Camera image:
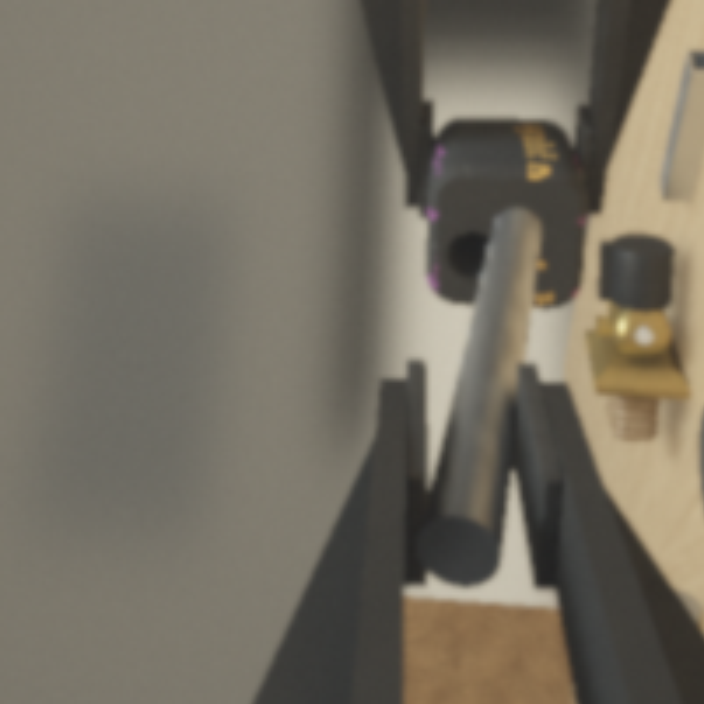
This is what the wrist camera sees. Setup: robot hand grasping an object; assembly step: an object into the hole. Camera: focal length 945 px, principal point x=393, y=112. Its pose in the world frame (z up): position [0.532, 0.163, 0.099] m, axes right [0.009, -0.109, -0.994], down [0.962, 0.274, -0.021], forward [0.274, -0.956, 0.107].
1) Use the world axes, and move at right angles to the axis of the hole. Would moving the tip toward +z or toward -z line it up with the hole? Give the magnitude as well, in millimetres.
+z, 7.4 mm
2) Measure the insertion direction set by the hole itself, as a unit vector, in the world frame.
[0.00, -1.00, 0.03]
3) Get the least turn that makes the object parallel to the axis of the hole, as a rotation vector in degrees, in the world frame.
[-7, 0, 0]
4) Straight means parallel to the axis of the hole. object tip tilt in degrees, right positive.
6.6
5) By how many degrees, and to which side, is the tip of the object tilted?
6.6° to the right
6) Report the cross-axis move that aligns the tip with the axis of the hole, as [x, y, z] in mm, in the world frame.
[9.6, 0.2, 7.4]
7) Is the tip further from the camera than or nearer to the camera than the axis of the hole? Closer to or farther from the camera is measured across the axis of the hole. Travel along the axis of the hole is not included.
Nearer
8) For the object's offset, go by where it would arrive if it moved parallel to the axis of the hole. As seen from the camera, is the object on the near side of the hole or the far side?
near
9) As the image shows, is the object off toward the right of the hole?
Yes
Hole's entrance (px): x=472, y=255
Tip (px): x=517, y=230
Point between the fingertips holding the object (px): x=469, y=409
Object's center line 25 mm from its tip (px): x=504, y=299
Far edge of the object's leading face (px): x=518, y=251
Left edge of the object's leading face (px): x=493, y=229
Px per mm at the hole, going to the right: 5.6
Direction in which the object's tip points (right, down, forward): [0.19, -0.27, 0.94]
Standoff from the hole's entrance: 10.6 mm
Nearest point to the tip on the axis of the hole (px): x=472, y=281
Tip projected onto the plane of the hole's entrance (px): x=514, y=206
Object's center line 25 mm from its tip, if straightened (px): x=525, y=300
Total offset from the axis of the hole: 12.1 mm
